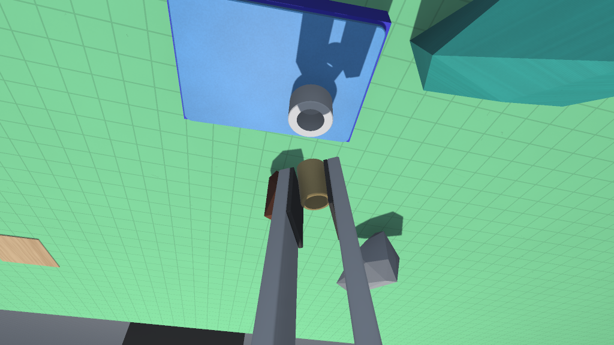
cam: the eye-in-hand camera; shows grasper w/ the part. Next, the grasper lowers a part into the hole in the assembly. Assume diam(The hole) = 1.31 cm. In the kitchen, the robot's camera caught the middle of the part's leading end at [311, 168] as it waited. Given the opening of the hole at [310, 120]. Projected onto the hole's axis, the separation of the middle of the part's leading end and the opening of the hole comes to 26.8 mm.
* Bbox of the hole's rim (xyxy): [296, 109, 324, 131]
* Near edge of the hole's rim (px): [310, 109]
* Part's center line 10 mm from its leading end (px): [314, 187]
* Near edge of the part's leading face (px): [311, 158]
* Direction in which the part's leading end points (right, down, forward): [-0.11, -0.78, 0.61]
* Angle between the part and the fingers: 26 deg
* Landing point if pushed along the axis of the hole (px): [311, 127]
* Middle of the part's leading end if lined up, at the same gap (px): [309, 161]
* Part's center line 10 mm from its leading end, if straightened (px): [310, 186]
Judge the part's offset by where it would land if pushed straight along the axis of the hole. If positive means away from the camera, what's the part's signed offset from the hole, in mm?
+4.2 mm
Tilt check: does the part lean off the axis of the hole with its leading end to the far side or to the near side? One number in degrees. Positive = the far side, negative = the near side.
-4
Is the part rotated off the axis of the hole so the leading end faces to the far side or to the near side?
Near side
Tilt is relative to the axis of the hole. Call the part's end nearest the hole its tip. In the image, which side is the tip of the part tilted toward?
Left
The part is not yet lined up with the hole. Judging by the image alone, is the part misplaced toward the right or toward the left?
Toward the right
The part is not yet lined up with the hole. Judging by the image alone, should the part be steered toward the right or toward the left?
Toward the left
